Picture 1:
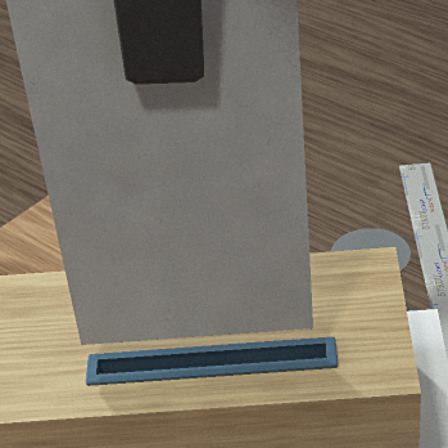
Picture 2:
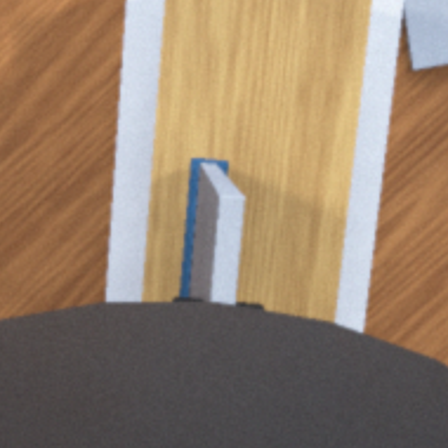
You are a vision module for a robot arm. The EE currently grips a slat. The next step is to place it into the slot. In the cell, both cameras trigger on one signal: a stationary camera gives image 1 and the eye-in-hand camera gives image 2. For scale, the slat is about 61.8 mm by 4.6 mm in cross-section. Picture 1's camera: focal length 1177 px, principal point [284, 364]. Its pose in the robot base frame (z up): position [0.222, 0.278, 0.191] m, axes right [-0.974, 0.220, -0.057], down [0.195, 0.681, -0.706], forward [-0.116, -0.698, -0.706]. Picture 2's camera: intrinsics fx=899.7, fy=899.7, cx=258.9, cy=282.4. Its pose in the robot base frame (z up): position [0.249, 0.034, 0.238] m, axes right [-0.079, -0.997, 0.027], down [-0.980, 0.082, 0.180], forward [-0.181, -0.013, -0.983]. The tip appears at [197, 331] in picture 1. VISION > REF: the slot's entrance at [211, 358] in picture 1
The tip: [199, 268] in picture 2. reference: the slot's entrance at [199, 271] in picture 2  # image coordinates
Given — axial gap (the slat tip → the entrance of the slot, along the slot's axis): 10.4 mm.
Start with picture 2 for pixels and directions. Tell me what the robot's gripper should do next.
Tilt the slat's tail end 4.2° left, pivoting on its tip. Move the slat 2.7 mm down in the image. Then slide it straight in.
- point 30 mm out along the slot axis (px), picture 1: [199, 275]
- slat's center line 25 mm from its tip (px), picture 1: [187, 255]
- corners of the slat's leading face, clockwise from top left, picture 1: [82, 334], [312, 318], [313, 328], [81, 345]
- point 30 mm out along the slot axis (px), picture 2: [195, 290]
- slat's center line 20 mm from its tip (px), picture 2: [201, 281]
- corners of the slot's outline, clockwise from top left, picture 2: [199, 167], [218, 169], [200, 371], [182, 369]
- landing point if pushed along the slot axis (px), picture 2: [200, 263]
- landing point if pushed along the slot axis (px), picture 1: [201, 359]
